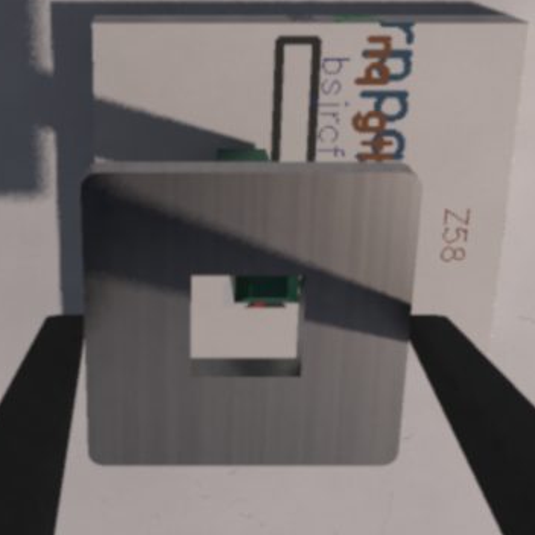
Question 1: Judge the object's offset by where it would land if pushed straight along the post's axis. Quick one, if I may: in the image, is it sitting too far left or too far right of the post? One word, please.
left

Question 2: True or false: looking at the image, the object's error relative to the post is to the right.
False

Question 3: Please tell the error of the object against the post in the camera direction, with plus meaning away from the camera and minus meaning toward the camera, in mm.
+3.0 mm

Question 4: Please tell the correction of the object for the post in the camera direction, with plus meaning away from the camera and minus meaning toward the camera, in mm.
-3.0 mm

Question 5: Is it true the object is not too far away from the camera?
No
